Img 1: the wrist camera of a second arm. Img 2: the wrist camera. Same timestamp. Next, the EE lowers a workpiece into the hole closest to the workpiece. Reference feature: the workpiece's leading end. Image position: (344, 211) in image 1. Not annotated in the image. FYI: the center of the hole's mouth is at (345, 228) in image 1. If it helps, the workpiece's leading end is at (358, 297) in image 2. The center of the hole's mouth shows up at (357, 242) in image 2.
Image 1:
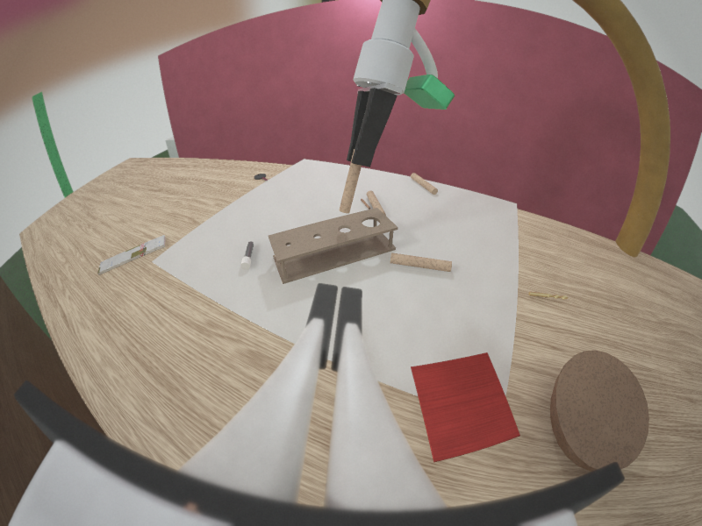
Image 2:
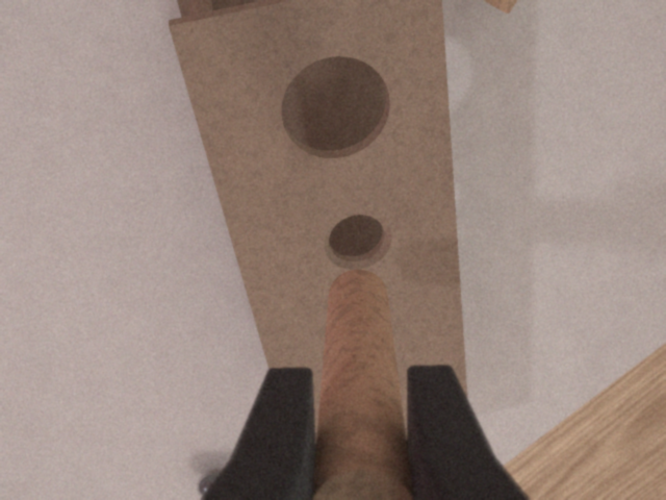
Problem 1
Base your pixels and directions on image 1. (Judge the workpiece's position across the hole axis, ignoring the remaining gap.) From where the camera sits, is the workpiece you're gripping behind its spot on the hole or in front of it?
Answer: Behind

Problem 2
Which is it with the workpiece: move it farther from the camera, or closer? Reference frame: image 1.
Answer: Move it closer to the camera, 4.2 mm.

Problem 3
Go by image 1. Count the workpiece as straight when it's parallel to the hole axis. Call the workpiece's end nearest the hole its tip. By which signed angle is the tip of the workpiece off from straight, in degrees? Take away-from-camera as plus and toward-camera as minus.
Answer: -14°

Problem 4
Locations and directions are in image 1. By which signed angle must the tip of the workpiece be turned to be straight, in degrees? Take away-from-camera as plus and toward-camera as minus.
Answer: +14°

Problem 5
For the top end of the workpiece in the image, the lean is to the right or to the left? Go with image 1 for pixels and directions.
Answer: right

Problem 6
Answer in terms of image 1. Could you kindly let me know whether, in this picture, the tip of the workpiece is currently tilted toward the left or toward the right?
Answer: The tip is tilted toward the left.
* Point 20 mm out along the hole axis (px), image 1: (344, 214)
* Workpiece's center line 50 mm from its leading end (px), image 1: (354, 171)
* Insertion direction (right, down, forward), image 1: [0.02, 0.76, 0.65]
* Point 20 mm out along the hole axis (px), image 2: (374, 292)
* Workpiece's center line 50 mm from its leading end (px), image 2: (360, 412)
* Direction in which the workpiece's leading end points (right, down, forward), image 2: [0.03, -0.30, 0.95]
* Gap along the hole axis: 22.0 mm
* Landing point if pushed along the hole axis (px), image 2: (341, 240)
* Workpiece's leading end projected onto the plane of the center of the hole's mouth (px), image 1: (344, 226)

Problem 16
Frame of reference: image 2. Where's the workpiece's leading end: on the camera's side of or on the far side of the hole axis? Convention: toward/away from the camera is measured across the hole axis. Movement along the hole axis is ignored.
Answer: Camera's side

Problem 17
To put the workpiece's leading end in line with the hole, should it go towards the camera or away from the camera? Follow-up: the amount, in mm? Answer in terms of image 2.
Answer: Away, 1.9 mm

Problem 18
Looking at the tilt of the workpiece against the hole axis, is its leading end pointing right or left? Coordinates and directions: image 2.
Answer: Right

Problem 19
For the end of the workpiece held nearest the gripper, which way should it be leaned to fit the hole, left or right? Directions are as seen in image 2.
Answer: right

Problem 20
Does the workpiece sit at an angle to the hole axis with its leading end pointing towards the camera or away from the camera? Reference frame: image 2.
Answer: Away

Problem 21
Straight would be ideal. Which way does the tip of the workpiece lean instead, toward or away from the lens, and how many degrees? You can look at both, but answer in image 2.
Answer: Away from the lens, 20°
